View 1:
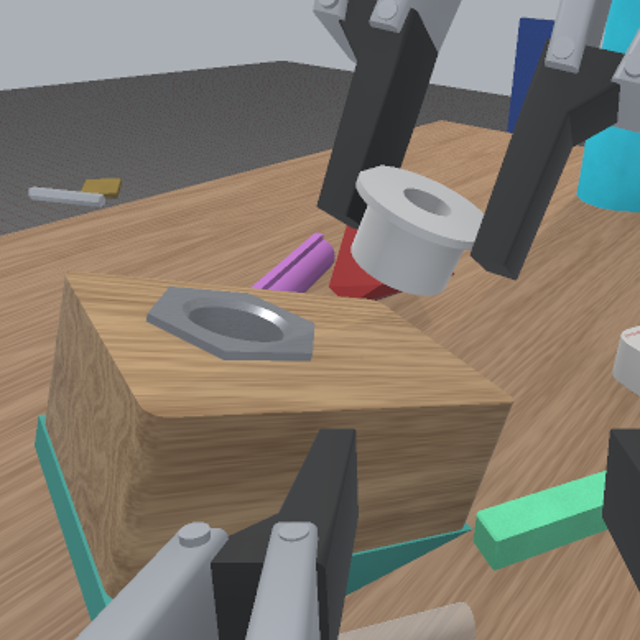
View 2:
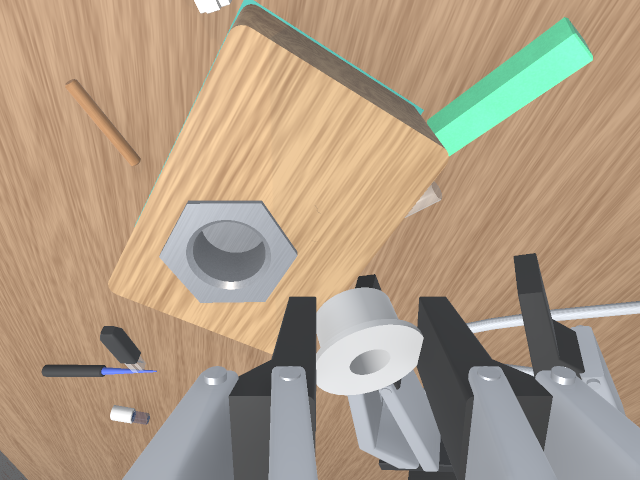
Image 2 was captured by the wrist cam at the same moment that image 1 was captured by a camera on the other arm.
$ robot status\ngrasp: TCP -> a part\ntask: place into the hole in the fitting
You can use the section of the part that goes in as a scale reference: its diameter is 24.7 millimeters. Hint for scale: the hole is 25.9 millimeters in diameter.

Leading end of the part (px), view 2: (352, 315)
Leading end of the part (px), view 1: (399, 265)
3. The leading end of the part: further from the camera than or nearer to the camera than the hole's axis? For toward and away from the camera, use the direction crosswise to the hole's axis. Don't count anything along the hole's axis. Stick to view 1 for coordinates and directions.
Nearer
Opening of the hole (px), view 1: (238, 318)
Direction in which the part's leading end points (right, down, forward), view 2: [-0.23, -0.66, 0.71]
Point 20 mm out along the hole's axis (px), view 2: (222, 291)
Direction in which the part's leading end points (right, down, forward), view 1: [-0.39, 0.76, 0.51]
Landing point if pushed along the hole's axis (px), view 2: (342, 257)
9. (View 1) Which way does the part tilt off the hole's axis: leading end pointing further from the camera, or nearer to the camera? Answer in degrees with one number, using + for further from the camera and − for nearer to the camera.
14
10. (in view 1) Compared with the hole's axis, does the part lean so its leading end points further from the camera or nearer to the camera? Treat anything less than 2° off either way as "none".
Further
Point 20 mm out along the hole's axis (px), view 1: (254, 249)
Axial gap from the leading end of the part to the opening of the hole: 31.2 mm
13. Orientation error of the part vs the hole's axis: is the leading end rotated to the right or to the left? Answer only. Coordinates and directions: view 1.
Left
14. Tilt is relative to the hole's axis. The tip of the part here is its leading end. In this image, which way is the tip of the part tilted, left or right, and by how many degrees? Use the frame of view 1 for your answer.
Left, 5 degrees
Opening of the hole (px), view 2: (228, 256)
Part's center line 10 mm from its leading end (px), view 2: (362, 341)
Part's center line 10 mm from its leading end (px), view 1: (415, 230)
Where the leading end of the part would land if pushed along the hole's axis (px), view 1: (363, 379)
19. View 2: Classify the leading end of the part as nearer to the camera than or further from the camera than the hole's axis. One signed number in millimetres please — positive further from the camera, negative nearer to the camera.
1.0
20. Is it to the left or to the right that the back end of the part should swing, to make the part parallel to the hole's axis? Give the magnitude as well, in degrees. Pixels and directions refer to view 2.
10° left
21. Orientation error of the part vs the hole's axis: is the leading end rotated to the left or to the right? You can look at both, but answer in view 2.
Left
